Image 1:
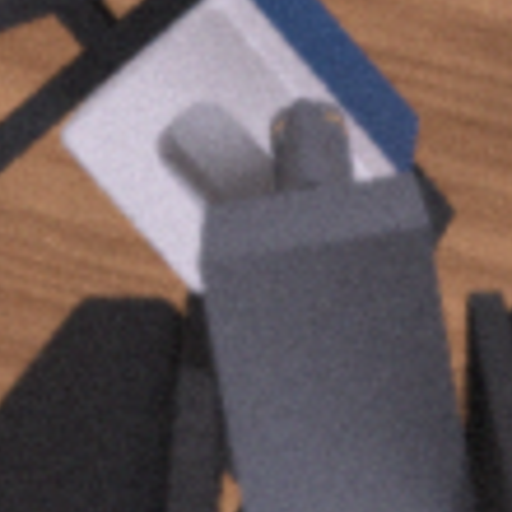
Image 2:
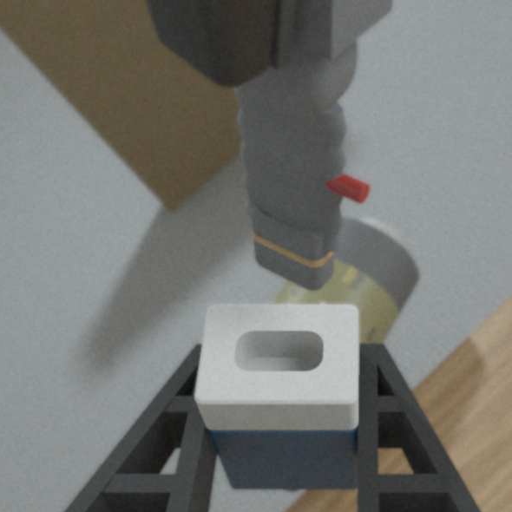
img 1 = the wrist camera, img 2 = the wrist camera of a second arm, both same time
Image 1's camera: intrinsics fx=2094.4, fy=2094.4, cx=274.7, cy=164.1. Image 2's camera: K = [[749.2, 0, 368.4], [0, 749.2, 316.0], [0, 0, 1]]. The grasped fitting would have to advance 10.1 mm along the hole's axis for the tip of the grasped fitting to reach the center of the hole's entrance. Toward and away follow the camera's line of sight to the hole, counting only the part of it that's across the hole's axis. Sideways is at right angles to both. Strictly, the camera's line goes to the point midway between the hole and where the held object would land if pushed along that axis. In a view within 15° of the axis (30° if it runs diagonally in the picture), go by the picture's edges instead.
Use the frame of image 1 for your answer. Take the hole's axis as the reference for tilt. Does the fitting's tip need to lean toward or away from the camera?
It needs to lean toward the camera.

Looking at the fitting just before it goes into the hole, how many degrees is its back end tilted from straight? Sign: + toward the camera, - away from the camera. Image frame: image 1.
+3°

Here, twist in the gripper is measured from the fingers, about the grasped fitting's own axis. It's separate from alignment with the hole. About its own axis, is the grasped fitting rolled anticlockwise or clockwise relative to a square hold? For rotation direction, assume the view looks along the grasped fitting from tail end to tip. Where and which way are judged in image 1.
anticlockwise

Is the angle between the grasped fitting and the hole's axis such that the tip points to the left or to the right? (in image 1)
left

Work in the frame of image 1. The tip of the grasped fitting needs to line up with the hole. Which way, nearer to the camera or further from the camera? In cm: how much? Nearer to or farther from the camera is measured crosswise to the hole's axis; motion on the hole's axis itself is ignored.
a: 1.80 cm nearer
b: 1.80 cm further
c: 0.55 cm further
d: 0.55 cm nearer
c

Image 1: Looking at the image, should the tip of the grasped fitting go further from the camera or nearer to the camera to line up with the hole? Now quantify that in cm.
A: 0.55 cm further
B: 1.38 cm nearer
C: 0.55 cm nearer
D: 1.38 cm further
A

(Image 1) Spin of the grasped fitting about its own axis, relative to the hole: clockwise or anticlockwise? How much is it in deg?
clockwise, 31°

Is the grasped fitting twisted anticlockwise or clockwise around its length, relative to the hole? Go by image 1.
clockwise
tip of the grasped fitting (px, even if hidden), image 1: [316, 177]
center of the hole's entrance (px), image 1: [231, 179]
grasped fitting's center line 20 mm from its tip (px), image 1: [325, 254]
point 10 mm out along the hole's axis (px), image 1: [214, 214]
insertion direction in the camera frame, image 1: [0.10, -0.25, 0.96]
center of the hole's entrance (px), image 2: [279, 350]
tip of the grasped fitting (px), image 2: [294, 267]
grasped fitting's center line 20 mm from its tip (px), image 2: [290, 153]
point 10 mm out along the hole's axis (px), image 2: [271, 311]
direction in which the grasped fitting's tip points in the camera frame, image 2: [-0.06, 0.64, 0.77]
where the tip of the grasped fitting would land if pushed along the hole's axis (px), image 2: [299, 308]
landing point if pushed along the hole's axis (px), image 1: [327, 143]

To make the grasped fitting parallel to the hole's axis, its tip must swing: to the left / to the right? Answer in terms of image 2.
right

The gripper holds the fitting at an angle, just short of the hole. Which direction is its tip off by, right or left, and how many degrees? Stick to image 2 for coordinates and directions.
Left, 4 degrees
